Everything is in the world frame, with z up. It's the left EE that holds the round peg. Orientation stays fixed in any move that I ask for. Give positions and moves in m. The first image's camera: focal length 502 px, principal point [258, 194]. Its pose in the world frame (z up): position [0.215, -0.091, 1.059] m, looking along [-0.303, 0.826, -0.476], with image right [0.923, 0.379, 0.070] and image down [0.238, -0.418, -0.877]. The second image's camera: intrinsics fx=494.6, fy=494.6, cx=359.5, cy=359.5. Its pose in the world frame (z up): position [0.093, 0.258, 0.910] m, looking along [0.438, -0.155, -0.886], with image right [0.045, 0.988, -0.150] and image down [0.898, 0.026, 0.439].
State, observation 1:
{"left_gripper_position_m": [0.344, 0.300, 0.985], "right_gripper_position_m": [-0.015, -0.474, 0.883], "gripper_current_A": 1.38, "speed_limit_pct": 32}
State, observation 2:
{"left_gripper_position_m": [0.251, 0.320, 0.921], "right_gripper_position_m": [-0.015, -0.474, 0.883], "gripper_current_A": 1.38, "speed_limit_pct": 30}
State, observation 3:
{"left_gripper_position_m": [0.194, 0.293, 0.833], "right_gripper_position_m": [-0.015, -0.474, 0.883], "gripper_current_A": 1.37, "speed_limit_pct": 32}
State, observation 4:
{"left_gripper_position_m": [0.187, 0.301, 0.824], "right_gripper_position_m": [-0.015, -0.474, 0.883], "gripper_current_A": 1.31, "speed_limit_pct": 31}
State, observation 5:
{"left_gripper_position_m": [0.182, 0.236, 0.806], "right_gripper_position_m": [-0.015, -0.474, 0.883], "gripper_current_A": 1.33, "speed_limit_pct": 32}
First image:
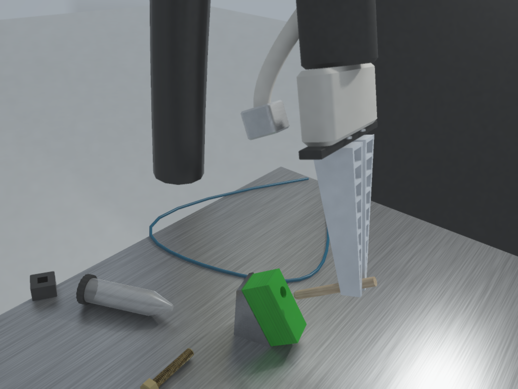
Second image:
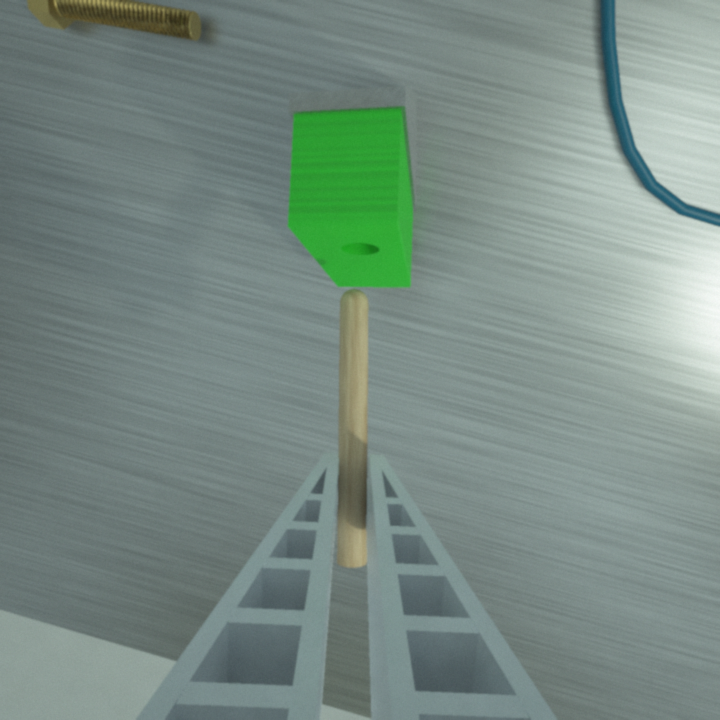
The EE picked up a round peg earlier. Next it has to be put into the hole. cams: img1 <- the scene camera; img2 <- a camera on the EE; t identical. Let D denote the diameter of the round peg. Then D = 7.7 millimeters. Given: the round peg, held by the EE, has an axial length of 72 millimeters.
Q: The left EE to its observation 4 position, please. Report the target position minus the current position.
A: [0.005, 0.065, 0.018]
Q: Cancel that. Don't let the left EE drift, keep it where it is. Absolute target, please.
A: [0.182, 0.236, 0.806]
